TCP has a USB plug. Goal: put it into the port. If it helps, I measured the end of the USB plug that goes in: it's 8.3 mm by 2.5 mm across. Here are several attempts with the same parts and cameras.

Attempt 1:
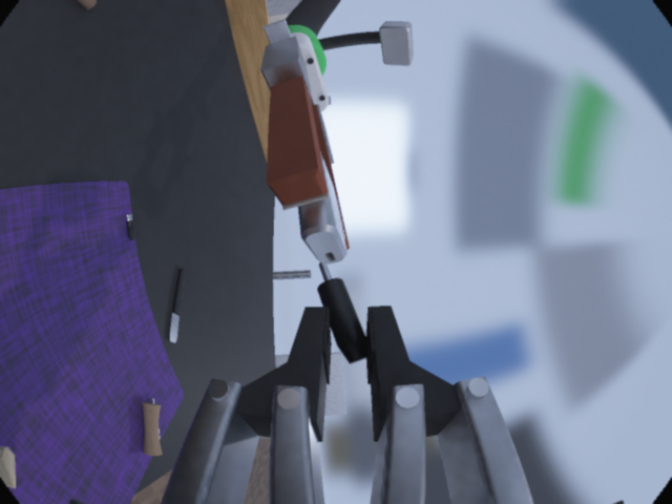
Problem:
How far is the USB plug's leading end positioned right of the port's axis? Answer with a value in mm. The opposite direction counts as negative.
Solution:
-3

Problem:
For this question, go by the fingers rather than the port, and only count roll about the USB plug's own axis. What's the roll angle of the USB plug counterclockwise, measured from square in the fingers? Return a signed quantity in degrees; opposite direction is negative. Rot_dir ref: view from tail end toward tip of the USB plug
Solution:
+2

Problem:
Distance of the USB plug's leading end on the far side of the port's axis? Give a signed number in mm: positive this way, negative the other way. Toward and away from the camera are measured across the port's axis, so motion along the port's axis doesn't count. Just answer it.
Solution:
-19

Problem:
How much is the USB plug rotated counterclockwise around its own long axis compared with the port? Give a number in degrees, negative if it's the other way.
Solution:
-8

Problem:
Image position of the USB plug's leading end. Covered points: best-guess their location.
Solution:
(323, 266)

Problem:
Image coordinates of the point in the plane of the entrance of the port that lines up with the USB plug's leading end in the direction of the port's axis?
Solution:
(318, 235)

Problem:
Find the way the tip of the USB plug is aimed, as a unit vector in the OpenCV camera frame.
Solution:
[-0.34, -0.82, 0.46]

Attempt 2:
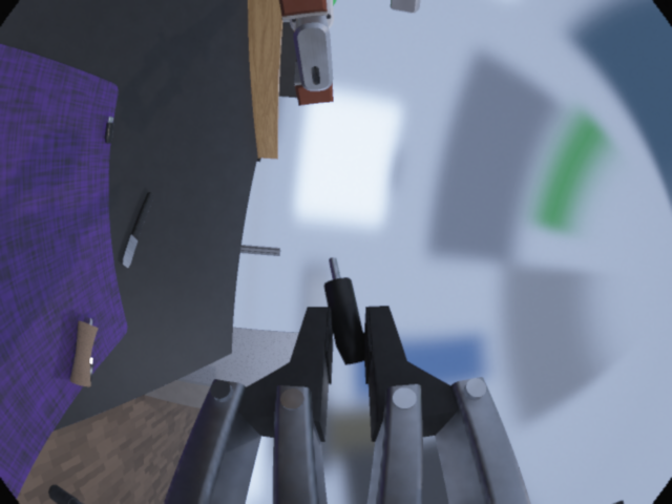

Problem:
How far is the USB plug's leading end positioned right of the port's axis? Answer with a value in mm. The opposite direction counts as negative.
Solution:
+1

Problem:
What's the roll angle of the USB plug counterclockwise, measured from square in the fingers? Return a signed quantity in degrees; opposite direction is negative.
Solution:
+3

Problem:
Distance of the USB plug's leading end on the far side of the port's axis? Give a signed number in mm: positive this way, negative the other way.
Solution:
+24

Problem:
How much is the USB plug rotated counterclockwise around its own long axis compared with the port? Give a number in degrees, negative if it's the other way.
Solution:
+3

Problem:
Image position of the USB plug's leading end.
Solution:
(333, 261)

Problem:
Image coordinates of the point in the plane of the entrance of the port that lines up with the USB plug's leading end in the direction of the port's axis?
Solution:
(322, 121)

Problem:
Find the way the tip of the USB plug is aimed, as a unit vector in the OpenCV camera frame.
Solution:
[-0.20, -0.92, 0.35]
